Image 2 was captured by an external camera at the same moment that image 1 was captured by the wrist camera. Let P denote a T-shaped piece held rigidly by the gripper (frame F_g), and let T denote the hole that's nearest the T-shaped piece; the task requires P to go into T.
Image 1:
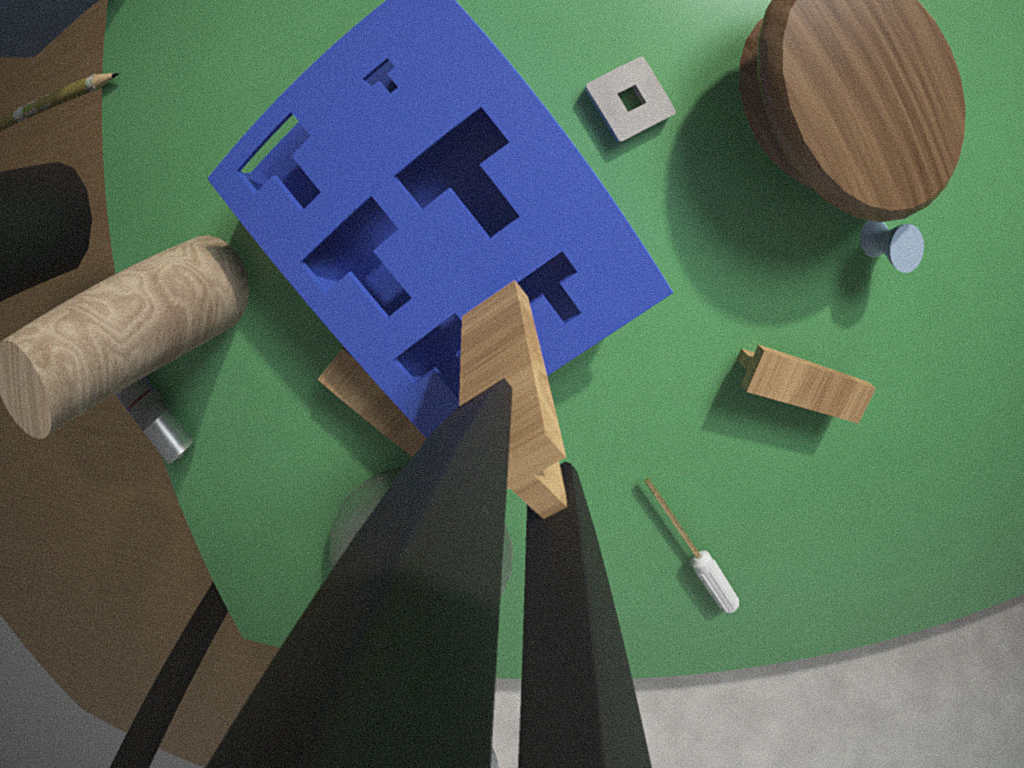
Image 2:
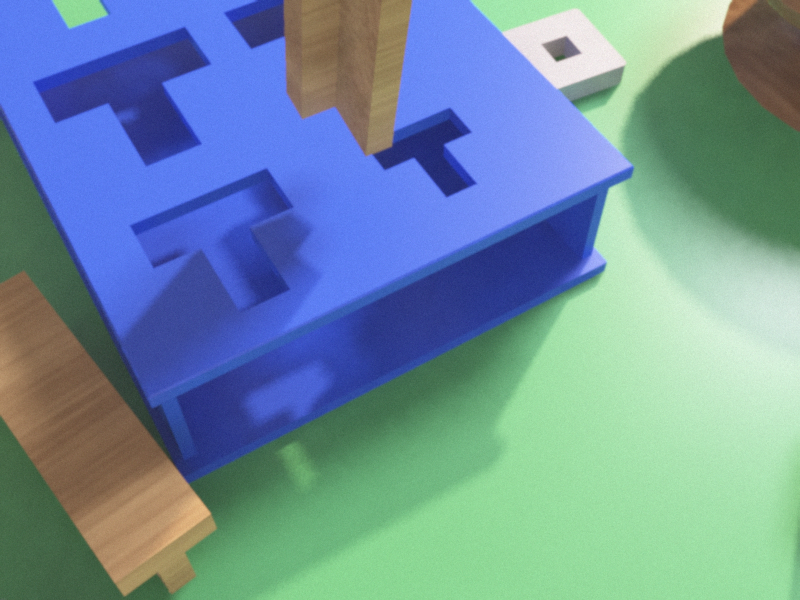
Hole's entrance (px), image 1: (554, 294)
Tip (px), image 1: (506, 321)
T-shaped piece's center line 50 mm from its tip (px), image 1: (520, 419)
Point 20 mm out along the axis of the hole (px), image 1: (557, 311)
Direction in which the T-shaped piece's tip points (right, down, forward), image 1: [-0.07, -0.56, 0.83]
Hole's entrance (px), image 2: (434, 157)
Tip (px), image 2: (354, 112)
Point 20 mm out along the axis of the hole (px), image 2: (436, 86)
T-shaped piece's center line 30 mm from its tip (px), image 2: (363, 6)
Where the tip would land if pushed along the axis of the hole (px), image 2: (357, 167)
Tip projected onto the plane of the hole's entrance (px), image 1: (508, 307)
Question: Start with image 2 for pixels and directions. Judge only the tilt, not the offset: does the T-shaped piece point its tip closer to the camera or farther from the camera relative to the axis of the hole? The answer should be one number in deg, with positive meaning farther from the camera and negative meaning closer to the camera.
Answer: +10
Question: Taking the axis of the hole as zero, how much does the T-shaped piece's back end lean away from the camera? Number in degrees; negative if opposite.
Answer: -10
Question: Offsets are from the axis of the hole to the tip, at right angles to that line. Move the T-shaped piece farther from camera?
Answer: Yes
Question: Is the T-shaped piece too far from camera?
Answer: No
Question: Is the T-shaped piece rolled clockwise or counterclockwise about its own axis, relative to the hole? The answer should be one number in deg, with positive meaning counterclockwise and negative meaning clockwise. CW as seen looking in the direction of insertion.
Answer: -1
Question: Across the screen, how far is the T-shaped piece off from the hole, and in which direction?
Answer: 16.1 mm to the left
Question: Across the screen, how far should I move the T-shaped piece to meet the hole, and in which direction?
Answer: 16.1 mm to the right
